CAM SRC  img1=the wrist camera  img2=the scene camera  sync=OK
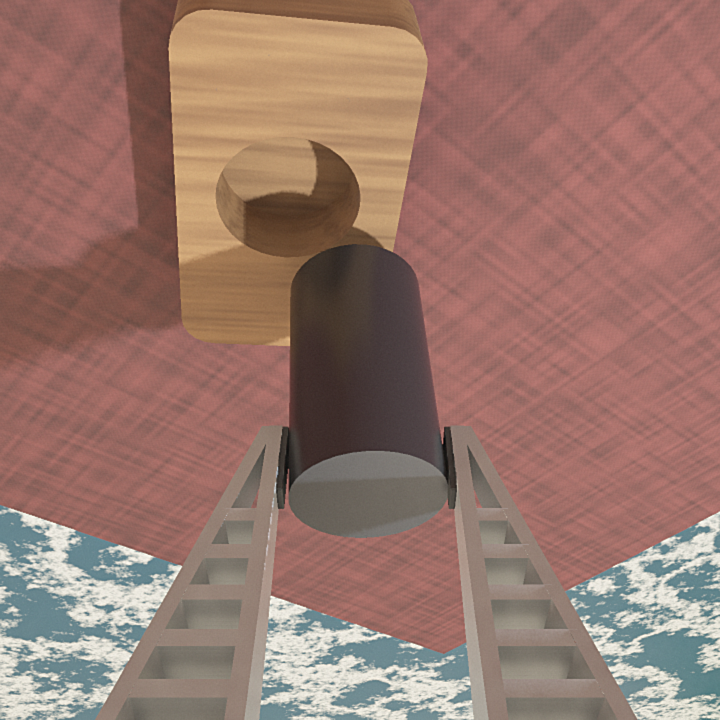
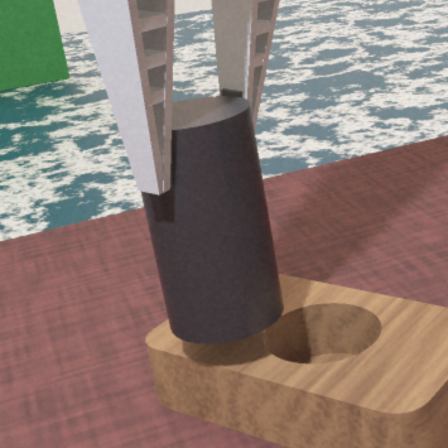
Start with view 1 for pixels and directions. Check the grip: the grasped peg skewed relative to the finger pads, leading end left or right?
left
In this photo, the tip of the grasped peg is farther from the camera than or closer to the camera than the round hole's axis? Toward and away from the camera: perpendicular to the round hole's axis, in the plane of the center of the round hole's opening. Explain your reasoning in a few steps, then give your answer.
View 1: leading end at (354, 293), round hole at (288, 200)
View 2: leading end at (227, 315), round hole at (322, 331)
Let g be the gap along the axis, d the offset away from view 1's camera, and s the offset to the right in view 1
s ≈ 14.0 mm
In view 1 it looks 21.2 mm out along the axis: 0.57 g + 0.82 d - 0.05 s = 21.2
In view 2 it looks 7.4 mm out along the axis: 0.87 g + 0.24 d - 0.43 s = 7.4
Solving: g = 10.0 mm, d = 19.8 mm
=> farther
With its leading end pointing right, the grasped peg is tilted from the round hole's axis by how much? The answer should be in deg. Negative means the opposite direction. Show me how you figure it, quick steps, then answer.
Leading end at (354, 293)
50 mm back along its center line: (367, 473)
If it were straight, that would be at (370, 467)
The difference has a component of 3.7 px left
At about 5.2 px/mm, that's 3.7 / 5.2 = 0.7 mm
Its rear end leans asin(0.7 / 50) = 1° that way, so its leading end points right
=> 1
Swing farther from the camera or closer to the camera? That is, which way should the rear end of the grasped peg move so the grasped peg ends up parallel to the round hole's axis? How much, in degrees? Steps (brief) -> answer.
If it were straight, the grasped peg would be seen about 42° from end-on
It's seen about 44° from end-on
Its rear end leans 44 - 42 = 2° farther from the camera, so its leading end points closer to the camera
=> 2 degrees closer
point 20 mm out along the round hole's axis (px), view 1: (289, 257)
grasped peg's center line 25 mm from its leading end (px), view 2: (210, 228)
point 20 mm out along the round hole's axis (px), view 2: (314, 265)
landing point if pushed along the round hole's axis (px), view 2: (232, 347)
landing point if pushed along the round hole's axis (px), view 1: (352, 267)
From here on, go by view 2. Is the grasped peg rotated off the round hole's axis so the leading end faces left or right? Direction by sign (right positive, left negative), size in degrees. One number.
1
